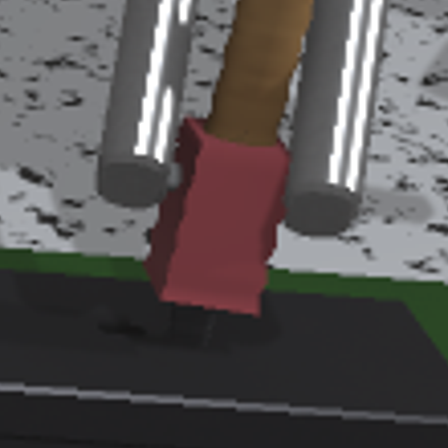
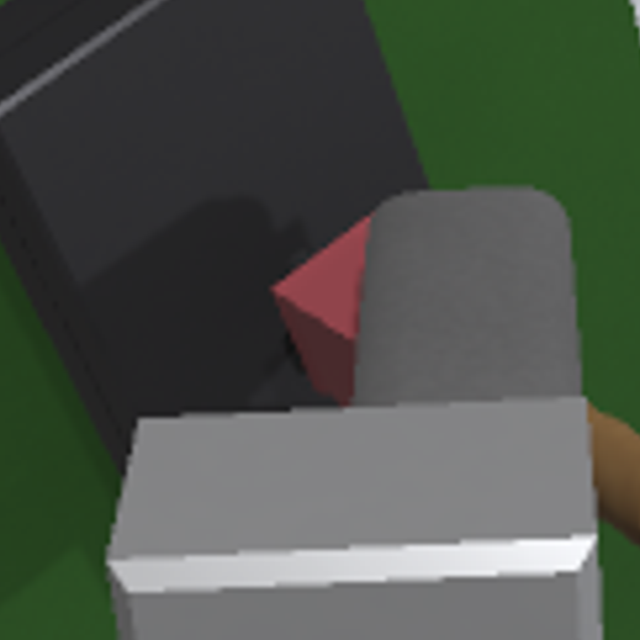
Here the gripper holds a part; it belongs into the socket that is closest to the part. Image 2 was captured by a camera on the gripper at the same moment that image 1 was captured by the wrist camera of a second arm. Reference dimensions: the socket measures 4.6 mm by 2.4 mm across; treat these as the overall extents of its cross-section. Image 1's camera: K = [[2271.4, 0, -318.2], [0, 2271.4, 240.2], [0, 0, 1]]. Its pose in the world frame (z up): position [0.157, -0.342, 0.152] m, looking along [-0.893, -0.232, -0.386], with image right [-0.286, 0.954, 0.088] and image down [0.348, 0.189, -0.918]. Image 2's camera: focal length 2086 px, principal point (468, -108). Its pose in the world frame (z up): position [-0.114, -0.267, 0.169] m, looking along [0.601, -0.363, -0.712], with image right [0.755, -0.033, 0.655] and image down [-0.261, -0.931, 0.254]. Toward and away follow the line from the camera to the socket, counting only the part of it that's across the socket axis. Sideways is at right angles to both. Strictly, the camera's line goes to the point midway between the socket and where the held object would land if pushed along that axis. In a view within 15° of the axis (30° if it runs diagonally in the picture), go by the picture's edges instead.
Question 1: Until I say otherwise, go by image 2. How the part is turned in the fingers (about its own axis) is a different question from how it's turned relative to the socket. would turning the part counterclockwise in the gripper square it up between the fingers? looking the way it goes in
no

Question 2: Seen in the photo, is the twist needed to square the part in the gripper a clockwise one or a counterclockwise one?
It's a clockwise twist.
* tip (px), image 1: (185, 340)
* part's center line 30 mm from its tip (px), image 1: (267, 33)

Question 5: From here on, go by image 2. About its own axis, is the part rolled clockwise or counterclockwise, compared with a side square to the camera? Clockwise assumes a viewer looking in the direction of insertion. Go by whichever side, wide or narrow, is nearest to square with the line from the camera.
clockwise

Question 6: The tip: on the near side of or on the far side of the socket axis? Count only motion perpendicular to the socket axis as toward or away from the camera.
near side

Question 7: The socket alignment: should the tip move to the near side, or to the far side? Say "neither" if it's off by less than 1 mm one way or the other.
far side
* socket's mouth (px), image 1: (122, 329)
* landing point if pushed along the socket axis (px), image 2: (299, 273)
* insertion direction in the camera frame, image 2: [-0.65, -0.25, 0.71]
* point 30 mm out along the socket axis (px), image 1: (177, 24)
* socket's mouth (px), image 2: (301, 347)
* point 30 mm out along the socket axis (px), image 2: (601, 552)
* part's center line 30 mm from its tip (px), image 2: (585, 455)
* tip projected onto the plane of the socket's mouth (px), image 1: (184, 343)

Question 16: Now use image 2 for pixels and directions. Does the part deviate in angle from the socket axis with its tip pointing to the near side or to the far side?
far side

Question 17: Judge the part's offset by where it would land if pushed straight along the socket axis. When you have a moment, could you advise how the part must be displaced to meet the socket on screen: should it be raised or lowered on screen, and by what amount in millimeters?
Lowered, 4.1 mm
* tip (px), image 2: (302, 275)

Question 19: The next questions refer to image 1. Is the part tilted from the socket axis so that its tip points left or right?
left

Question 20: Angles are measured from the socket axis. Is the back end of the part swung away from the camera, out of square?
Yes

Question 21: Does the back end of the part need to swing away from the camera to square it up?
No
